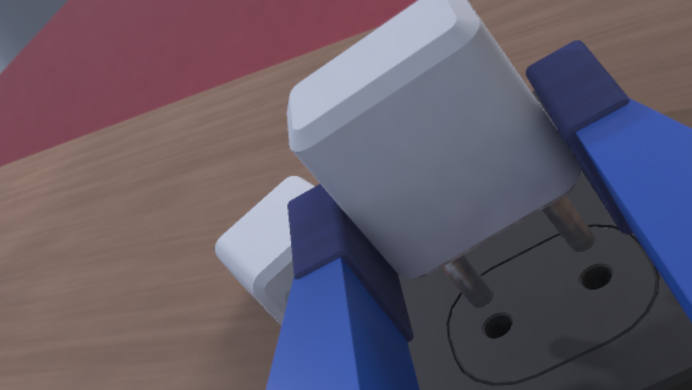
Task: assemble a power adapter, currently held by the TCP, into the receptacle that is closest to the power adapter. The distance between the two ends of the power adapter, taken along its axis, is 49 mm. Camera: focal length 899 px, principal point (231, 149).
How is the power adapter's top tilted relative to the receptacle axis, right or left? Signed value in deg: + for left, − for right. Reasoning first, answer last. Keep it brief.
Tip at (532, 272)
30 mm back along its center line: (437, 149)
If it were straight, that would be at (447, 143)
The difference has a component of 11.7 px left
At about 6.55 px/mm, that's 11.7 / 6.55 = 1.8 mm
Its top leans asin(1.8 / 30) = 3° that way, so its tip points right
Final answer: 3
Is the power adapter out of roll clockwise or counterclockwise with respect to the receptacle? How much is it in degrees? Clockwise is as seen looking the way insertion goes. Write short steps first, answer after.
Across its tip, its midline runs from (473, 305) to (595, 237)
Matched to the receptacle, that would run from (473, 306) to (595, 236)
So it's rolled about 1° clockwise
Final answer: Clockwise, 1°
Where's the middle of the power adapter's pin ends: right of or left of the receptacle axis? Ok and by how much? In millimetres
Right, 0.9 mm
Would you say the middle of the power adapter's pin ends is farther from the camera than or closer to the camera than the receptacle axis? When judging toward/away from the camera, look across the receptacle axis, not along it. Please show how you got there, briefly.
Tip at (532, 272), receptacle at (545, 301)
Gap along the axis ≈ 10.3 mm
Pushed straight in, it lands at (559, 312)
Its miss has a component of 16.0 px closer to the camera
Scale that way ≈ 4.04 px/mm
Offset = 16.0 / 4.04 = 4.0 mm
Final answer: Closer
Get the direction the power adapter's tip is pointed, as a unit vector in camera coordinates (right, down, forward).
[0.62, 0.69, 0.37]
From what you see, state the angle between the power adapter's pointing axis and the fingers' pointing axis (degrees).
92°
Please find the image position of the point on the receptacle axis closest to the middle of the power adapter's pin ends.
(519, 262)
